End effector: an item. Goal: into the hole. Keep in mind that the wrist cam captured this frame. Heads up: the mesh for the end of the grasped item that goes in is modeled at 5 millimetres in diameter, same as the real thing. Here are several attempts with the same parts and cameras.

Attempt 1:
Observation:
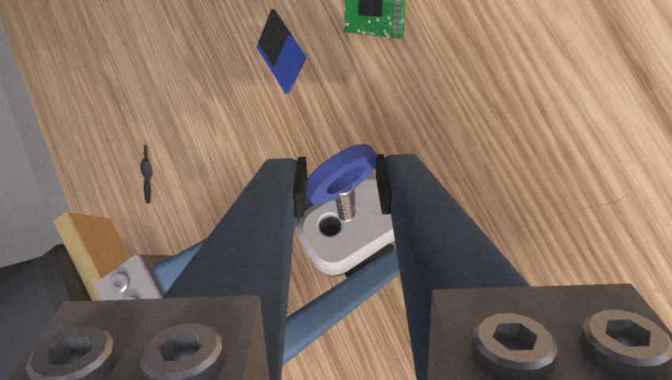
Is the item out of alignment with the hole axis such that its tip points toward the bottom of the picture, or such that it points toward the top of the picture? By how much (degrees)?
3° down
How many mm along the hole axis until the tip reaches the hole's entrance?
Unclear when looking along the axis: about 9 to 25 mm. A look from the side would settle it.

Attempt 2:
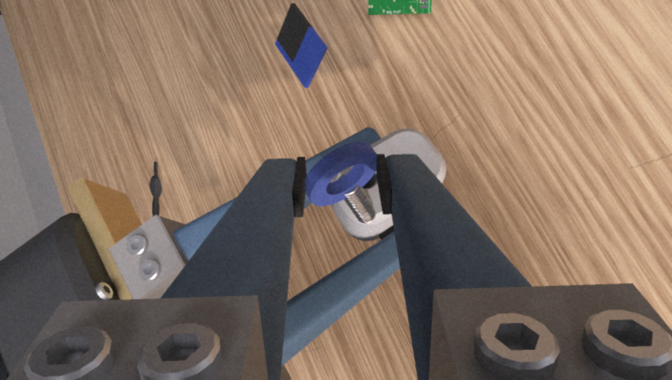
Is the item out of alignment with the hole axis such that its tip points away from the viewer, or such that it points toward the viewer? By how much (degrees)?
2° away
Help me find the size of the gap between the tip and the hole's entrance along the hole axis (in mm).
0.6

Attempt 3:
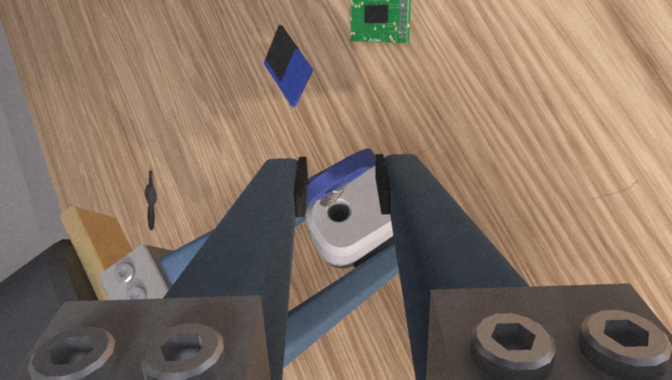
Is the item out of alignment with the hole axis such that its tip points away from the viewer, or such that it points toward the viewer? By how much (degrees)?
11° away
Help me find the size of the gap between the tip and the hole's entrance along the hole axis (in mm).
11.2

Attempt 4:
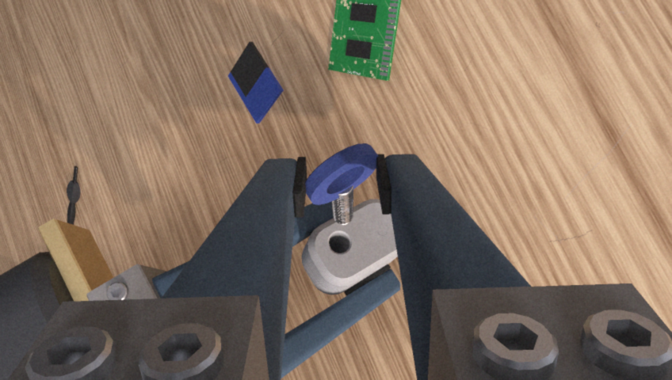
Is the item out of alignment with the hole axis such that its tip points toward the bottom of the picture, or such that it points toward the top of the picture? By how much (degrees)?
0°
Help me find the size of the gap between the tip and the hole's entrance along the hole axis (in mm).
22.8
